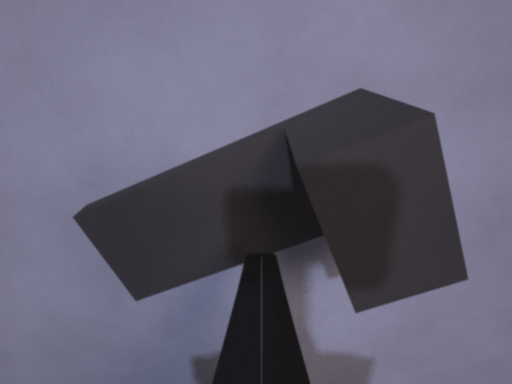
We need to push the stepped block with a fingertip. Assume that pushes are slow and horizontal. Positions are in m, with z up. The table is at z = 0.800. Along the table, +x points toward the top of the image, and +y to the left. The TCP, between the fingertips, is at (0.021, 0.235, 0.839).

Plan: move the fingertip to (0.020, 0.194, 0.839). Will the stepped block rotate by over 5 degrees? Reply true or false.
true

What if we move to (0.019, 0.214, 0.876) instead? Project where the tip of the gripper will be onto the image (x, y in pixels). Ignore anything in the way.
(350, 356)

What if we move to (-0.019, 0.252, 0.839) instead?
(216, 340)

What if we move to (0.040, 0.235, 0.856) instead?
(261, 232)

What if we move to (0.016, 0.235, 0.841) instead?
(260, 273)

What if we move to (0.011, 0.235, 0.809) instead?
(260, 235)
